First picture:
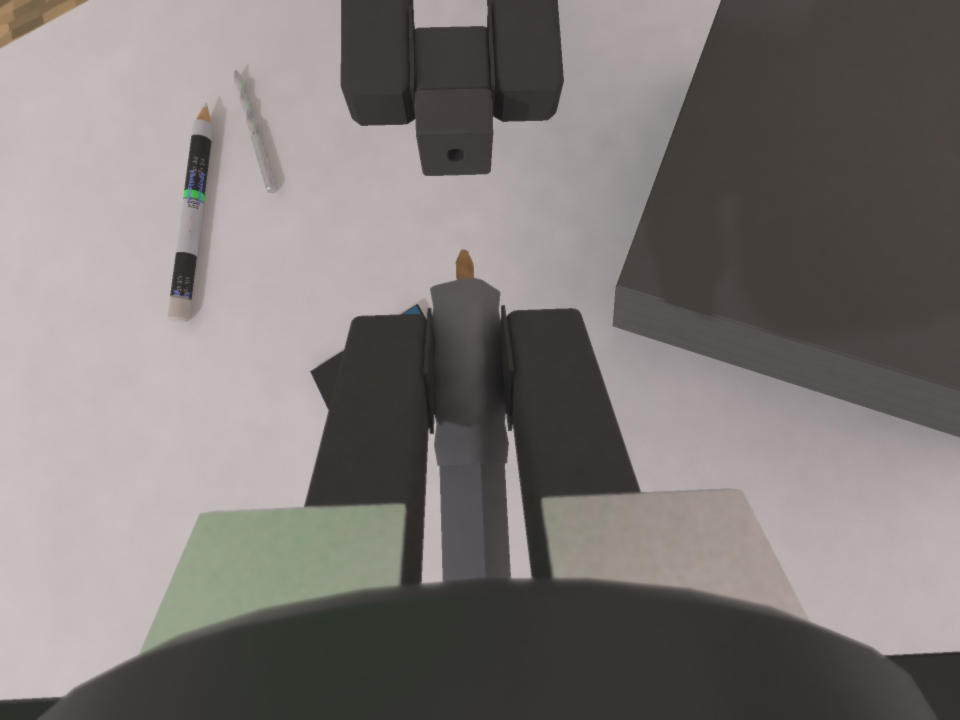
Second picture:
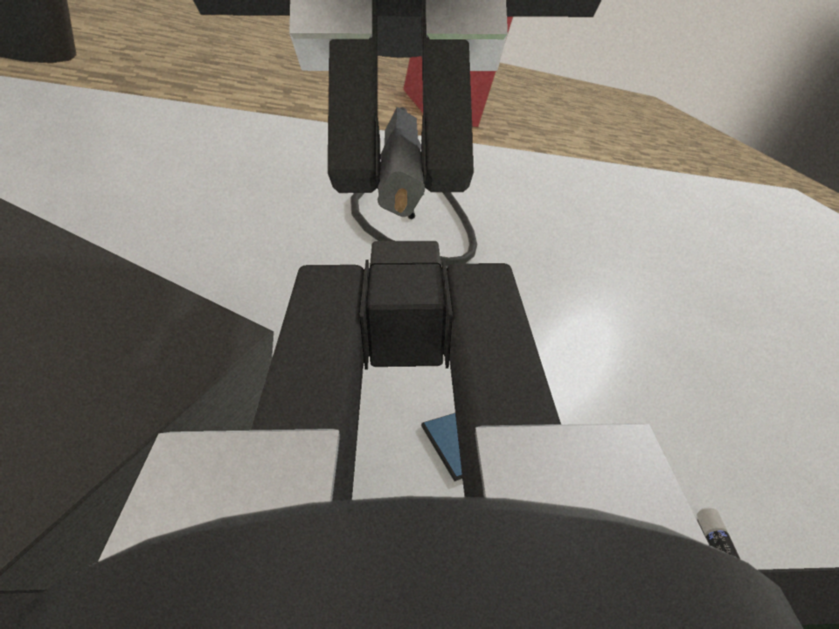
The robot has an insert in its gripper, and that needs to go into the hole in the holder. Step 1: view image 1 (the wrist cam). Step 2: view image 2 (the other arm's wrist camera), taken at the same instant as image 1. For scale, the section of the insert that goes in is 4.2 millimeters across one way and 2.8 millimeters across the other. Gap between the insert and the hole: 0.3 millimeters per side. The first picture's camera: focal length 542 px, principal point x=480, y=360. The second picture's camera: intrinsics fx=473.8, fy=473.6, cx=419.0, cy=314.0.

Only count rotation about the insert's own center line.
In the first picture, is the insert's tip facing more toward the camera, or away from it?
away
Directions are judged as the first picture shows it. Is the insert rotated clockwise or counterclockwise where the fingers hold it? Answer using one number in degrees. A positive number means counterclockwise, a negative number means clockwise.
29
